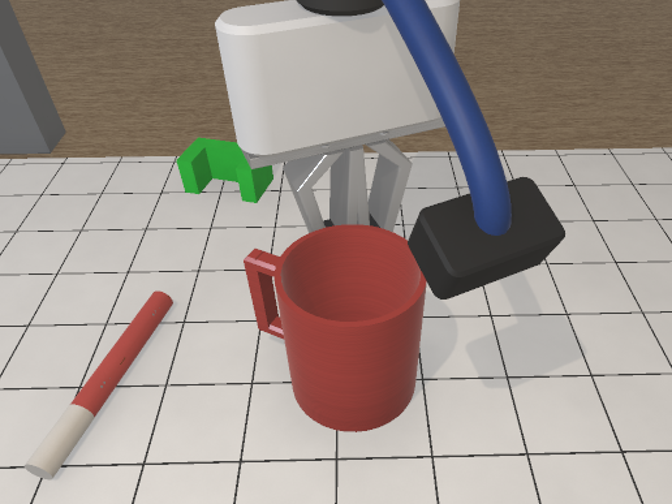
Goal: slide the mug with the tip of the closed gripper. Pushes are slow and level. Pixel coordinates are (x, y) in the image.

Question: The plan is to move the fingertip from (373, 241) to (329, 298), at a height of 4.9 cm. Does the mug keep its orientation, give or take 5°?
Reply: No
